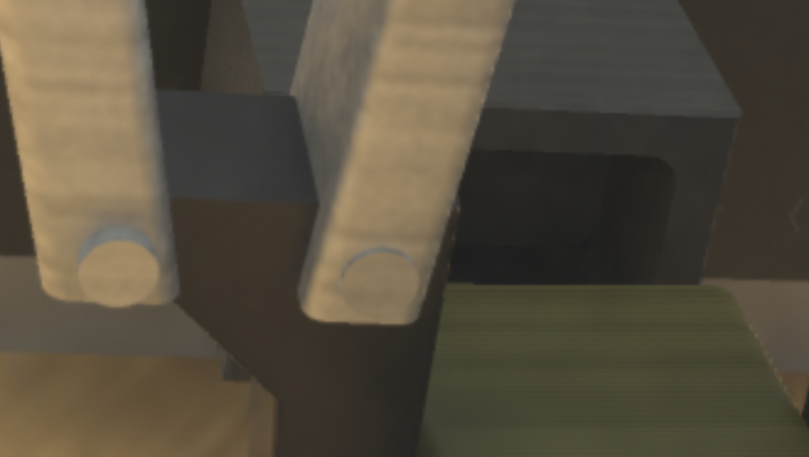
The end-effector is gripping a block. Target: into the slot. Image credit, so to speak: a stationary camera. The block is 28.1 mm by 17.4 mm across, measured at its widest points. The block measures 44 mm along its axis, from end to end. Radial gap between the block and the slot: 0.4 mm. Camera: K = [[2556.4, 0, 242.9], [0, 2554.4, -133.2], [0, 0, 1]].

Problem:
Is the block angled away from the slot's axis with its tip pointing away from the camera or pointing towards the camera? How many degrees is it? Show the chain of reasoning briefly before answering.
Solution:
If it were straight, the block would be seen about 39° from end-on
It's seen about 40° from end-on
Its tail end leans 40 - 39 = 1° away from the camera, so its tip points towards the camera
=> Towards, 1°
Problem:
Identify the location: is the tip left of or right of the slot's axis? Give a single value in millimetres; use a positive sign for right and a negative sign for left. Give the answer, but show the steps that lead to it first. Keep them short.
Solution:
Tip at (531, 384), slot at (480, 250)
Gap along the axis ≈ 16.9 mm
Pushed straight in, it lands at (482, 250)
Its miss has a component of 1.8 px right
Scale that way ≈ 12.96 px/mm
Offset = 1.8 / 12.96 = 0.1 mm
=> 0.1
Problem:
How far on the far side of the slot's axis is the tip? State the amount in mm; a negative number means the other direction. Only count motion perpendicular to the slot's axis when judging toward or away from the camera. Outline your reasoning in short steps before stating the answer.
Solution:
Tip at (531, 384), slot at (480, 250)
Gap along the axis ≈ 16.9 mm
Pushed straight in, it lands at (482, 250)
Its miss has a component of 0.7 px away from the camera
Scale that way ≈ 10.58 px/mm
Offset = 0.7 / 10.58 = 0.1 mm
=> 0.1
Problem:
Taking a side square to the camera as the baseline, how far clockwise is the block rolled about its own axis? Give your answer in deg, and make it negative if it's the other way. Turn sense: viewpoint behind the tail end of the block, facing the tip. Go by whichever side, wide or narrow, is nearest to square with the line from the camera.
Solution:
28
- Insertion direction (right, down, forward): [-0.12, -0.43, 0.89]
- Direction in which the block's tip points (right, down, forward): [-0.16, -0.43, 0.89]
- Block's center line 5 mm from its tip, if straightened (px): (547, 428)
